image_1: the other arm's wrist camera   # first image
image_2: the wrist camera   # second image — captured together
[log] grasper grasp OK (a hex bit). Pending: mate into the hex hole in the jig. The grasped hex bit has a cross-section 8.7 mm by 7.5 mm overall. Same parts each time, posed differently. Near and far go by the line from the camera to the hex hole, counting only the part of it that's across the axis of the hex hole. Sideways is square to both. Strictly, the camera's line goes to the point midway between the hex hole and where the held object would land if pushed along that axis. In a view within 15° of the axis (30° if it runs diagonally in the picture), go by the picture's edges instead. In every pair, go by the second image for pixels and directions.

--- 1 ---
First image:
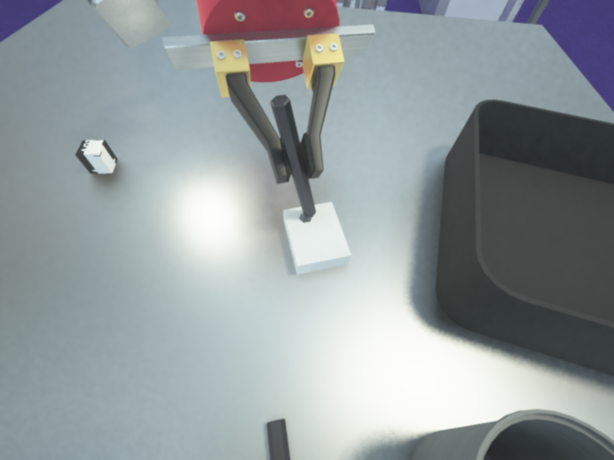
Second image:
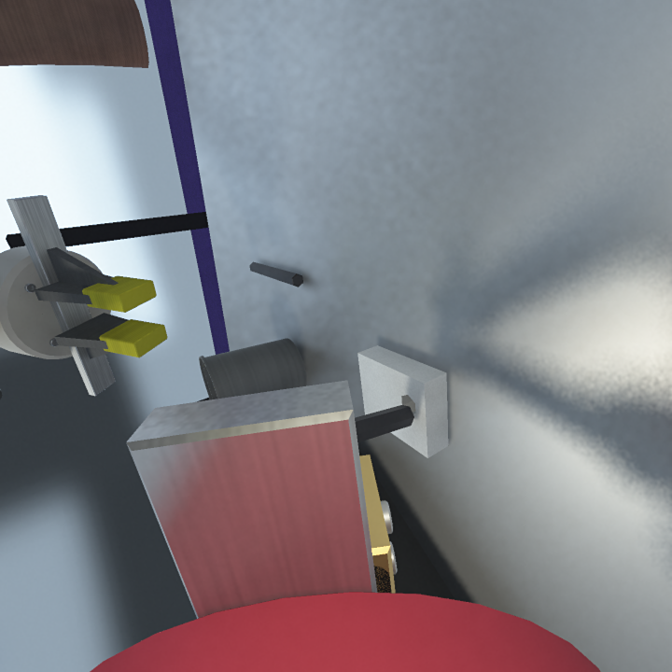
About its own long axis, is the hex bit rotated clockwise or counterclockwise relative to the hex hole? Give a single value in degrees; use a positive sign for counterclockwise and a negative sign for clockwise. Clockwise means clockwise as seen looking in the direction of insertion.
-16

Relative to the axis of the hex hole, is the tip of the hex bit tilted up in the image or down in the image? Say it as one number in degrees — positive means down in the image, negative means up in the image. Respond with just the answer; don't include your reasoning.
8

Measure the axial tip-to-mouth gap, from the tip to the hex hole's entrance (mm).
2

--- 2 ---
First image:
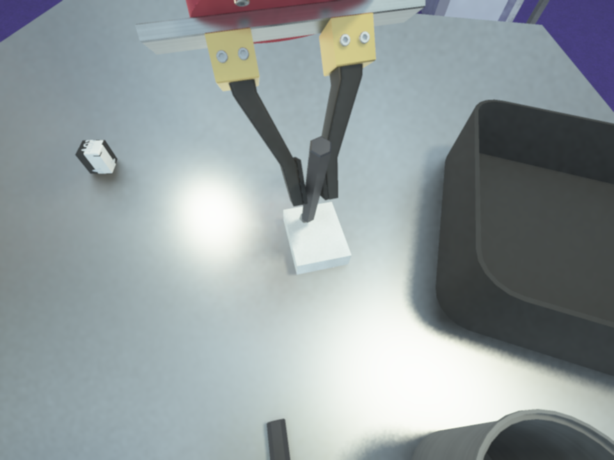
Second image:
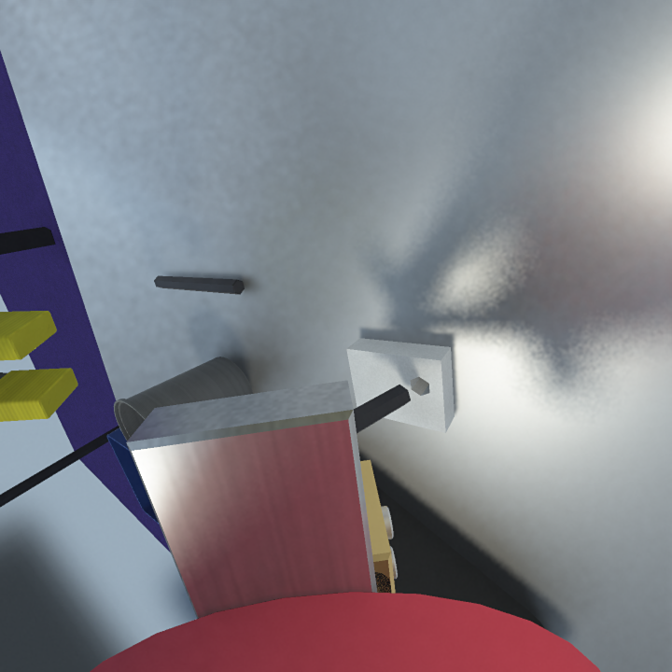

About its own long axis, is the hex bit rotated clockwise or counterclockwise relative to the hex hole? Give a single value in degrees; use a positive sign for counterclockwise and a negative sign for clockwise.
15

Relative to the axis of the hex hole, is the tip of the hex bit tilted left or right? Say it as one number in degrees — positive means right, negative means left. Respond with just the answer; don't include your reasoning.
17

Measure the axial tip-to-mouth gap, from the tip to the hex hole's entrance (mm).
7

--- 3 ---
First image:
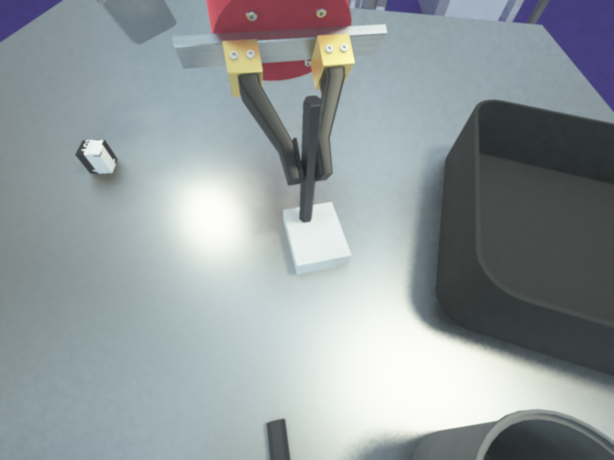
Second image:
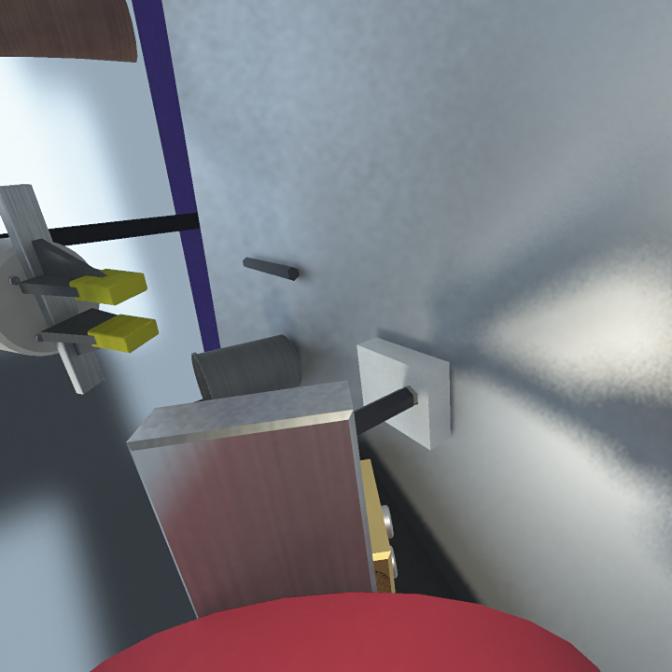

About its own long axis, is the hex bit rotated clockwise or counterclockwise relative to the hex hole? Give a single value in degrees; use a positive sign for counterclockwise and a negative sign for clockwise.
0

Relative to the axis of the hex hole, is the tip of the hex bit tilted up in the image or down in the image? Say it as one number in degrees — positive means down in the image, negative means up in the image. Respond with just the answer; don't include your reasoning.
0

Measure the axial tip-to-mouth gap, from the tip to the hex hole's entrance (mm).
1
